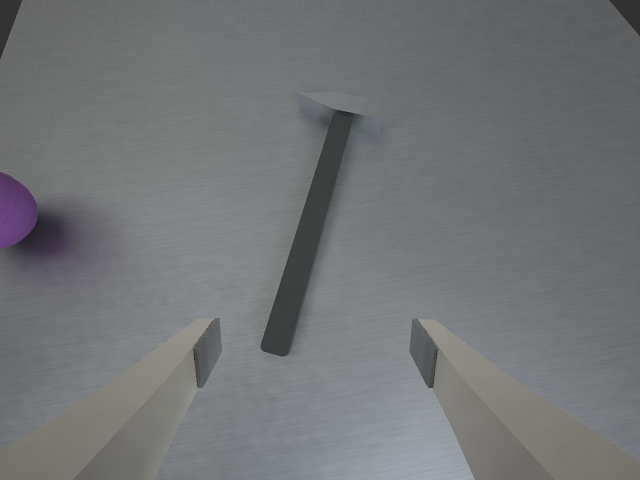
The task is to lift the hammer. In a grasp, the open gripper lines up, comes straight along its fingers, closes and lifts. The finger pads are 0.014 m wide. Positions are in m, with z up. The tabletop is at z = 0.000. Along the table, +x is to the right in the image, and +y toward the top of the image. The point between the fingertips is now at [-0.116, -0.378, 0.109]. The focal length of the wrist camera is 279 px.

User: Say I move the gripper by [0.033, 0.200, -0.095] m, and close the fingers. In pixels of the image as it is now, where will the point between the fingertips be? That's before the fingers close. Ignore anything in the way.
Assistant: [351, 117]

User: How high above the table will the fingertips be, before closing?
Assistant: 0.013 m

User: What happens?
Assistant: It's held firmly, and lifts cleanly.
